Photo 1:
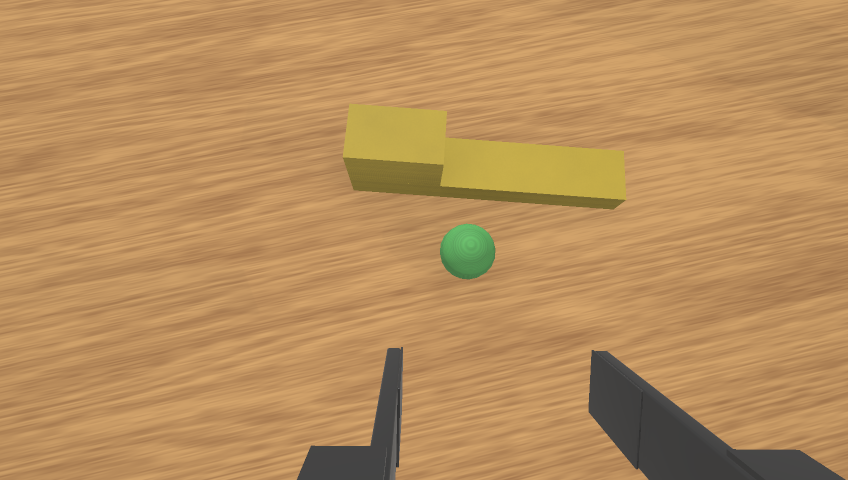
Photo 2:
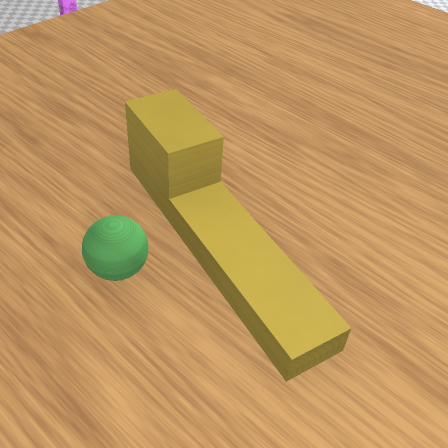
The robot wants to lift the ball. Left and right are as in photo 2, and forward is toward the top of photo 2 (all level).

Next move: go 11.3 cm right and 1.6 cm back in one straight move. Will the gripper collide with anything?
No.
